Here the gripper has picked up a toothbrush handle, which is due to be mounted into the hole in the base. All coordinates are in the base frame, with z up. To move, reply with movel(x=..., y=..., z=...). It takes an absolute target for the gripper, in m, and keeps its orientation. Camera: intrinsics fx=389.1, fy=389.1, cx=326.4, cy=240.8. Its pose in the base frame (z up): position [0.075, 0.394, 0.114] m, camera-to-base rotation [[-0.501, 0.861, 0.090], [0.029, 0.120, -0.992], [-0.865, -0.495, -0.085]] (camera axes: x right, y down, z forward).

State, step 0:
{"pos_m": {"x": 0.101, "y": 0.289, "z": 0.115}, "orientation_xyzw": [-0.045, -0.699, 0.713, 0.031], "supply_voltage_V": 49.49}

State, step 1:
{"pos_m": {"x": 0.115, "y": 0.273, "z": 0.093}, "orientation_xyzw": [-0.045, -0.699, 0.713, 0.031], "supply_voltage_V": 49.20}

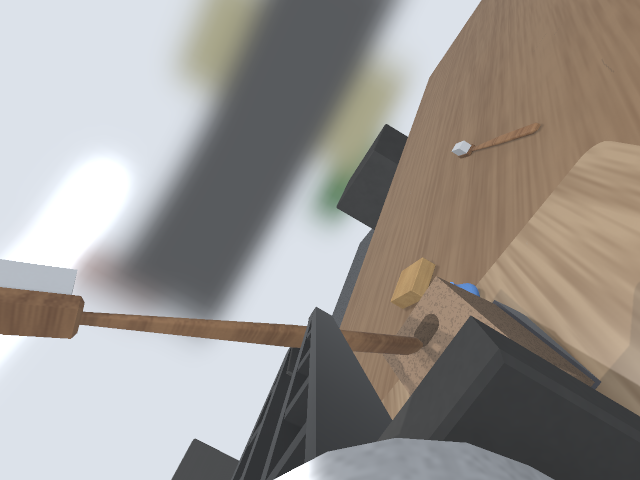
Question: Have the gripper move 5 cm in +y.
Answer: movel(x=0.115, y=0.323, z=0.093)
